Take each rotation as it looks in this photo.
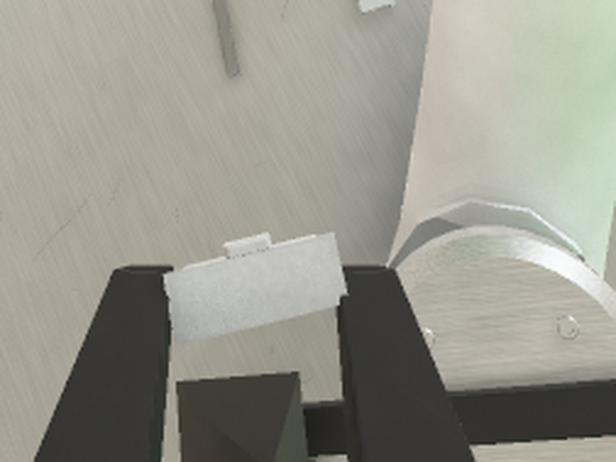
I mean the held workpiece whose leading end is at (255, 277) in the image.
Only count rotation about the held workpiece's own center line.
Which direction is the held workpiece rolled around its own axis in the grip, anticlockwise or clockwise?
anticlockwise
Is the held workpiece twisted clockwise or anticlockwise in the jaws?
anticlockwise
